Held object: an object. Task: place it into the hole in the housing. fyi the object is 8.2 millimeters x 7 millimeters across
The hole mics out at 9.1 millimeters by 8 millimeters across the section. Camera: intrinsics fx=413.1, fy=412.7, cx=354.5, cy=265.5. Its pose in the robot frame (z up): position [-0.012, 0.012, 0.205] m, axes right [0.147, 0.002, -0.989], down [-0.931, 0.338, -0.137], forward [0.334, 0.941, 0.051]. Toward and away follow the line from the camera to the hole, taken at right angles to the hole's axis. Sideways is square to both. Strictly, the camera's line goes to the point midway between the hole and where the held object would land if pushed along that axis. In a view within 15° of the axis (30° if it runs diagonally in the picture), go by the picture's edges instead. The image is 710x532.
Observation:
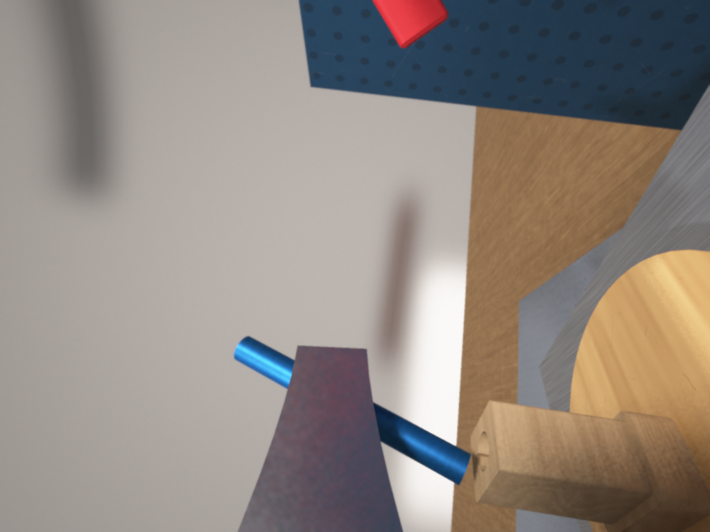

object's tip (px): (464, 469)
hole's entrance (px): (483, 451)
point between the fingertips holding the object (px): (331, 367)
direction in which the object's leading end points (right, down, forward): [0.87, 0.36, -0.33]
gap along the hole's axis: 3.3 mm
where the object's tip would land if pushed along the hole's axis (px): (480, 472)
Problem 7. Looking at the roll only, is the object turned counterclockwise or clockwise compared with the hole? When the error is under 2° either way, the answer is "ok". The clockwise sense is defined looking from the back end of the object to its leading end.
ok
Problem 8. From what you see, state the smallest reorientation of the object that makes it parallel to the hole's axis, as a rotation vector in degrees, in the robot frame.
[11, -19, 0]
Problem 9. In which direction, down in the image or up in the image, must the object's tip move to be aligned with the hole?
up
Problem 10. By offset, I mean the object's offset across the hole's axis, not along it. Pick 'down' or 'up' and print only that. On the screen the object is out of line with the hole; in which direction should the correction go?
up
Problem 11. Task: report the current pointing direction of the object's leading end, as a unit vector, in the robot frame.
[-0.32, -0.18, -0.93]
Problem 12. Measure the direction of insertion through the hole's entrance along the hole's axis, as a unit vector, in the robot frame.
[0.00, 0.00, -1.00]
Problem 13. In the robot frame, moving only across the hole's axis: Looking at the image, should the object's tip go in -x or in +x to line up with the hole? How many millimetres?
4.4 mm +x
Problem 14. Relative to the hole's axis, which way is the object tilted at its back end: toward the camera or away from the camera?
away
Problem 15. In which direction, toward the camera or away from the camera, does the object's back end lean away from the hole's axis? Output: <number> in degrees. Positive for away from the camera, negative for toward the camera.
+10
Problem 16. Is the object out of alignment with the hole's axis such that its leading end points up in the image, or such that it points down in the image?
down
